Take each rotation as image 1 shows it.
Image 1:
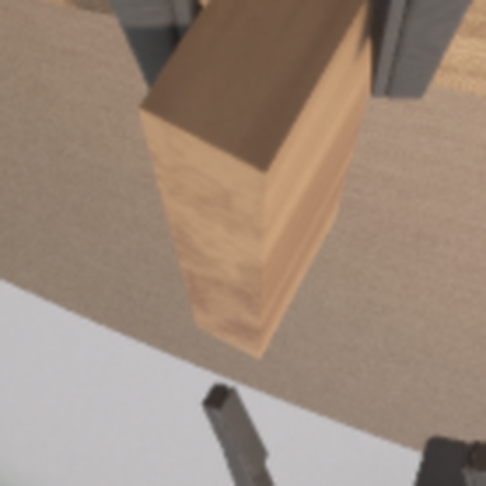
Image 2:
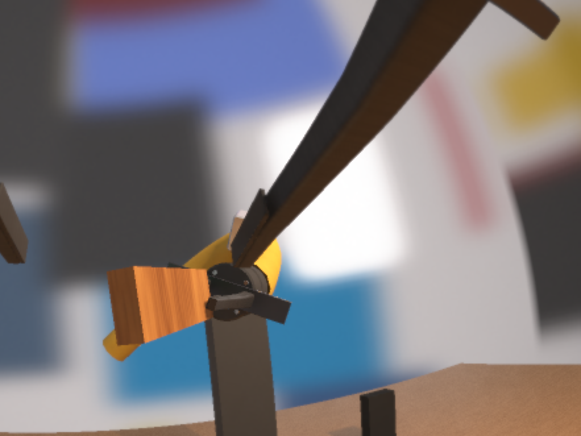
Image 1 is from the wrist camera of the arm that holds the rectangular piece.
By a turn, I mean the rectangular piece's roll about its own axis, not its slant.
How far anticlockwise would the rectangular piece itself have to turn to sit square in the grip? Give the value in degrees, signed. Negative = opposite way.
+27
